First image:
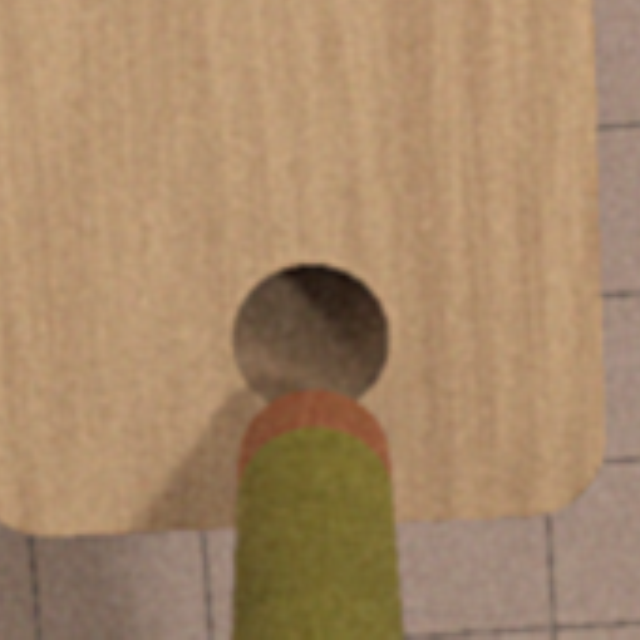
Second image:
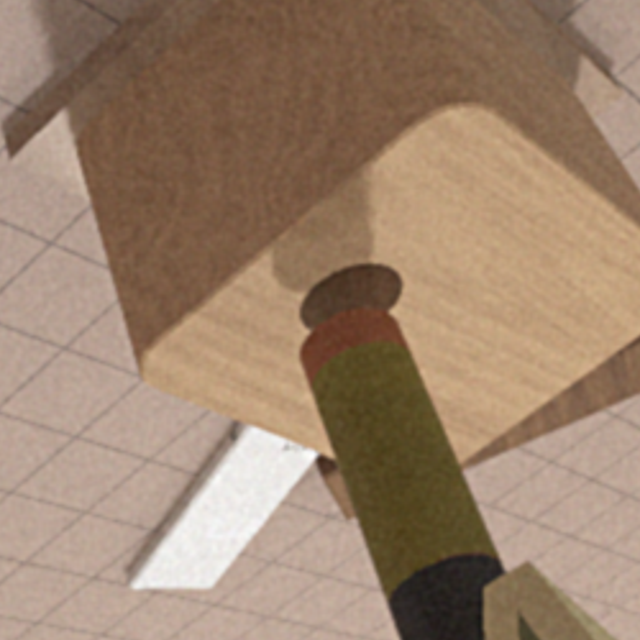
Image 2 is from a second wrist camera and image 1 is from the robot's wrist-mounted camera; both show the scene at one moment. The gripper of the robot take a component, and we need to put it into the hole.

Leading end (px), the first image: (314,457)
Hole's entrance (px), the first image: (311,339)
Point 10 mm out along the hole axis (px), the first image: (312,415)
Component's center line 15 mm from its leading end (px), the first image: (317,607)
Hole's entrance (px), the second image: (351,300)
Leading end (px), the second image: (348,341)
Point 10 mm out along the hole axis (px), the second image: (384,374)
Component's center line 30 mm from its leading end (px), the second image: (455,610)
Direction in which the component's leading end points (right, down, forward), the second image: [-0.26, -0.69, 0.68]
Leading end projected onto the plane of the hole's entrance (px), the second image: (325,286)
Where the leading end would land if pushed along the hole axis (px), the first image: (313,398)
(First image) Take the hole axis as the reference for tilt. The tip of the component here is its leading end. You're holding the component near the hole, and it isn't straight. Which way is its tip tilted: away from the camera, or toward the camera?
toward
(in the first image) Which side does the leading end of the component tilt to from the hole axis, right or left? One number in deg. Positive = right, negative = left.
-0.1
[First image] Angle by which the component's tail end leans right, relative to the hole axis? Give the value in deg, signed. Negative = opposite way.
0.1
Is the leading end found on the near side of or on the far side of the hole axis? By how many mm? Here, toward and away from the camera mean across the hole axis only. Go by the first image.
Far side, 4.5 mm
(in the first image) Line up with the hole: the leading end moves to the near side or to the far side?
Near side
